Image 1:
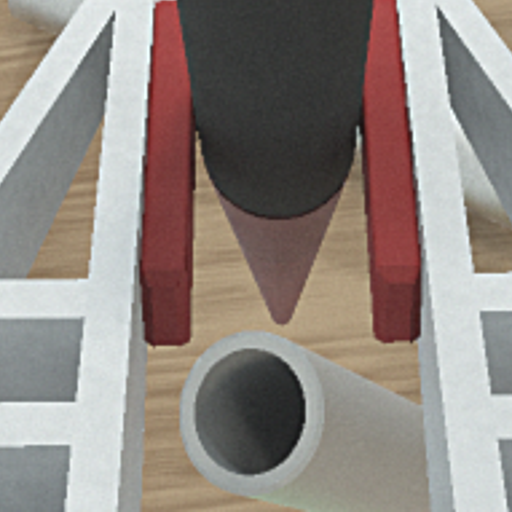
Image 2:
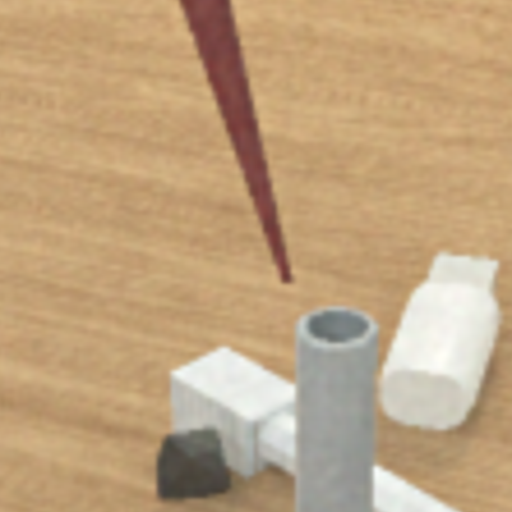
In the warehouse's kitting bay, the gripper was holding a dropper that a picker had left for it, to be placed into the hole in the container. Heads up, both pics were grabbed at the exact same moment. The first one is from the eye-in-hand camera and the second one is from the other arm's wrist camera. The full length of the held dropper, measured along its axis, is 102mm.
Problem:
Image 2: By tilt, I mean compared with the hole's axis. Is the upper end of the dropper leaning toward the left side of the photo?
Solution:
Yes
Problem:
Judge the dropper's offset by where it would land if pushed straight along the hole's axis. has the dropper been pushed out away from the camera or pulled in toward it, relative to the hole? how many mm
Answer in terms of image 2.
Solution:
pulled in toward the camera, 3 mm
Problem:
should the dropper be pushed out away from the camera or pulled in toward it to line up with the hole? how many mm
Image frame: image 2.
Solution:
pushed out away from the camera, 3 mm
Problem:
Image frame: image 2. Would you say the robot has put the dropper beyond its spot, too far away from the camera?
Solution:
No
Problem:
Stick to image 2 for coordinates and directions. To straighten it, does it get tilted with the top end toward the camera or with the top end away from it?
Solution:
Top toward
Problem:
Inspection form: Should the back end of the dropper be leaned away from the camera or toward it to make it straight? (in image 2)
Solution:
The back end should be leaned 6° toward the camera.
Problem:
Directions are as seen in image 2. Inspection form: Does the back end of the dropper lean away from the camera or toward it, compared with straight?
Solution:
The back end leans 6° away from the camera.
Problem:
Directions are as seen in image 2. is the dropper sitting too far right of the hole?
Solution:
no
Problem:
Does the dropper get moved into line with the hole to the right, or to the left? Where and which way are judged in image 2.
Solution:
right
